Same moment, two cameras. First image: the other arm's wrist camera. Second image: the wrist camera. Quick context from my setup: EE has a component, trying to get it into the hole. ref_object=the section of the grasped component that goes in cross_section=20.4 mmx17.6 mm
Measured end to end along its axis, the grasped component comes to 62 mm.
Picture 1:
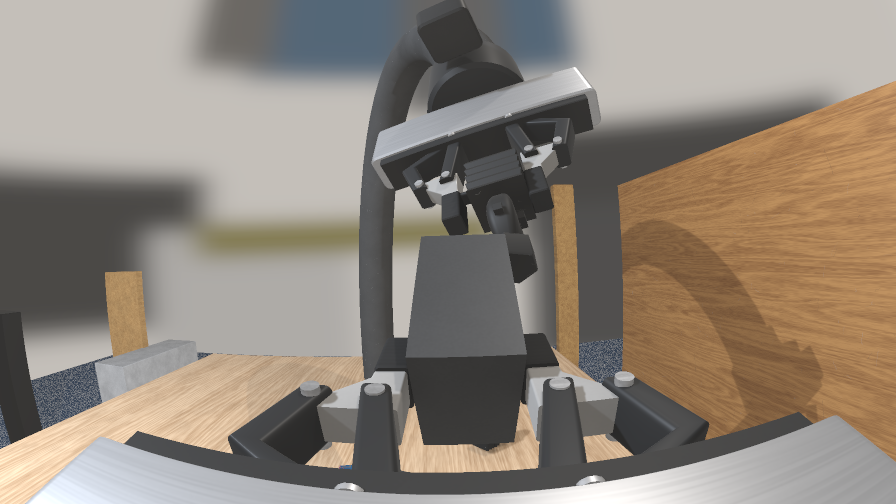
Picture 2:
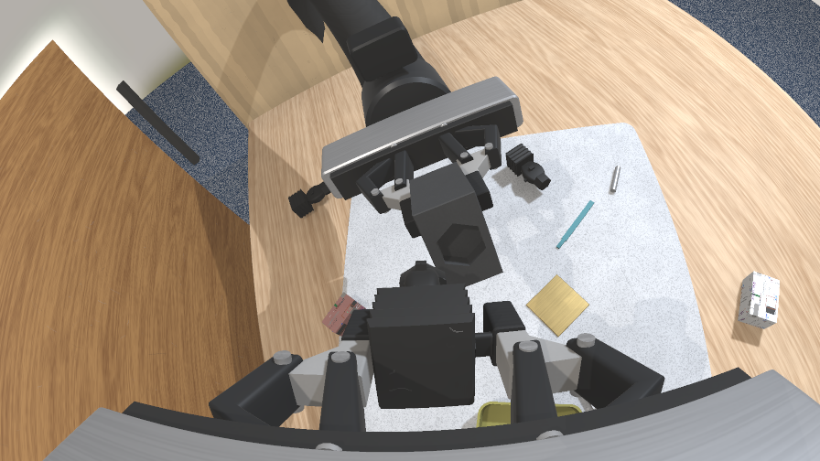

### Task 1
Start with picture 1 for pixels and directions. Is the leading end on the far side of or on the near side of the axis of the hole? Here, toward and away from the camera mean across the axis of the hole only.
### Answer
far side
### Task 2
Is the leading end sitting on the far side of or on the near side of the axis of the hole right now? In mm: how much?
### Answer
far side, 5.6 mm
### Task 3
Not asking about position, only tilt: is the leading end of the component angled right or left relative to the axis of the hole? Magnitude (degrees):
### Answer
right, 0.1°
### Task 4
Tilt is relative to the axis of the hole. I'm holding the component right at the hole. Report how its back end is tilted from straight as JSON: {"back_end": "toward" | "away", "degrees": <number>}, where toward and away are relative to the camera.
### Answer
{"back_end": "toward", "degrees": 12.4}
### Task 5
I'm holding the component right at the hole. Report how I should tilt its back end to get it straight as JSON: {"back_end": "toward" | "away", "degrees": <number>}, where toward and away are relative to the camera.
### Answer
{"back_end": "away", "degrees": 12.4}
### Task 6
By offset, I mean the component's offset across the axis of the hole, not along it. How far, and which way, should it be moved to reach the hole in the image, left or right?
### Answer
19.3 mm left
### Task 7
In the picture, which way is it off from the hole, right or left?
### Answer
right
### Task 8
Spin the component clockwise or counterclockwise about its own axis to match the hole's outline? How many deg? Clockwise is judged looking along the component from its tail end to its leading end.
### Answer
counterclockwise, 18.8°
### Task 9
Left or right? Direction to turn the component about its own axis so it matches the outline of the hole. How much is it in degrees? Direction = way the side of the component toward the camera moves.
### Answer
right, 18.8°
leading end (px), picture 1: [513, 269]
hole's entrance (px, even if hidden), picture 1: [463, 284]
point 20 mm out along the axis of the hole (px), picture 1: [462, 252]
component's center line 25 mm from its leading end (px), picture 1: [506, 225]
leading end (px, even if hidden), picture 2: [423, 284]
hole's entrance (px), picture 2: [461, 245]
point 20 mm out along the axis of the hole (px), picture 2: [469, 268]
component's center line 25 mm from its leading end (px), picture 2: [423, 309]
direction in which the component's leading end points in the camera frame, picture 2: [0.01, -0.20, 0.98]
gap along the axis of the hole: 12.7 mm
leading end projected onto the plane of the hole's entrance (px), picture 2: [421, 268]
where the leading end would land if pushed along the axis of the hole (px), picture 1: [517, 290]
